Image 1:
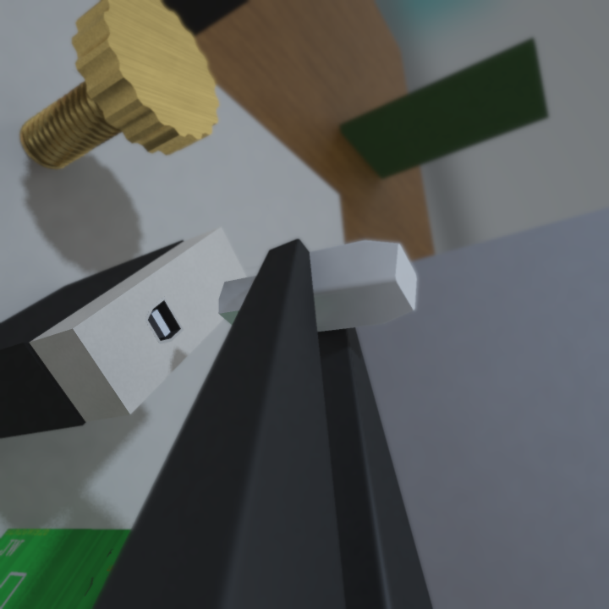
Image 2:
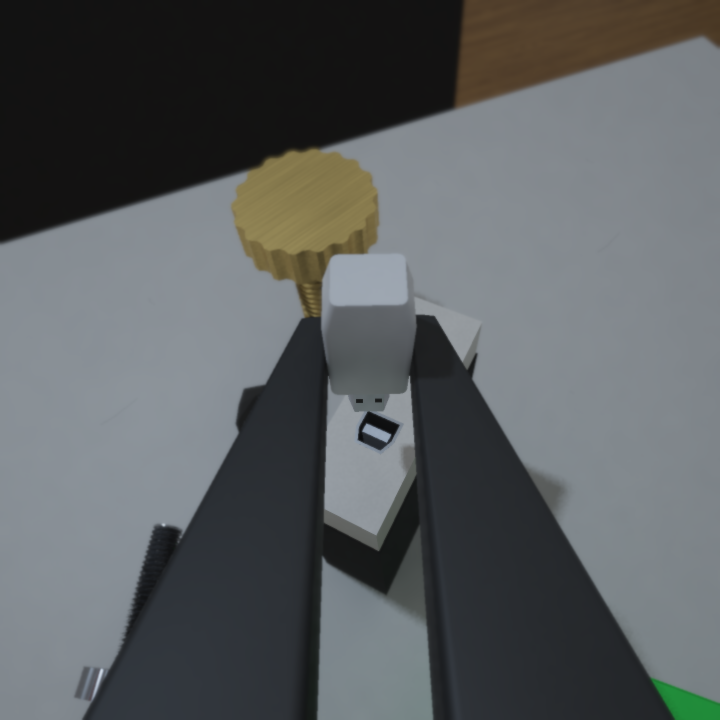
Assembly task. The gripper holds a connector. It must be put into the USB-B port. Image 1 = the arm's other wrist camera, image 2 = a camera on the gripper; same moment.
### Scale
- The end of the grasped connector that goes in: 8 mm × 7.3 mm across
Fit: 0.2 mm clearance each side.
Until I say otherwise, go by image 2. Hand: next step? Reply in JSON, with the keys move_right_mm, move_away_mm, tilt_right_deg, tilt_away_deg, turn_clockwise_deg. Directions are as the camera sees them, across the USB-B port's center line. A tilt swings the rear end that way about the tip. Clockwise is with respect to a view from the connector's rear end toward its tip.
{"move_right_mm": 0.8, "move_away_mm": 1.4, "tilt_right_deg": -2, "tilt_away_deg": 4, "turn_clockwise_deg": 28}
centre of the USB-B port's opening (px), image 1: (163, 322)
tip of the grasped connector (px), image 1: (230, 306)
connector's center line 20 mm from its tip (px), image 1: (311, 293)
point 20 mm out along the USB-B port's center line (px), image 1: (228, 303)
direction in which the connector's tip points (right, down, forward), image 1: [-0.87, 0.13, 0.48]
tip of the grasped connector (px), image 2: (368, 394)
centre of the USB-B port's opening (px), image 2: (376, 431)
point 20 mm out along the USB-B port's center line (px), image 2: (372, 391)
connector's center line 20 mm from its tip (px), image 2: (368, 346)
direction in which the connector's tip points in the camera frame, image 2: [0.01, 0.45, 0.89]
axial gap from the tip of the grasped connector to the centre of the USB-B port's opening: 21.4 mm
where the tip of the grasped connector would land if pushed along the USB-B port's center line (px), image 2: (373, 437)
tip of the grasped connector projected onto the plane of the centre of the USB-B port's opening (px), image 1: (159, 326)
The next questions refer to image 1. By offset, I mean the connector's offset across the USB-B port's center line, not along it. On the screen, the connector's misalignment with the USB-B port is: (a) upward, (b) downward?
(b) downward
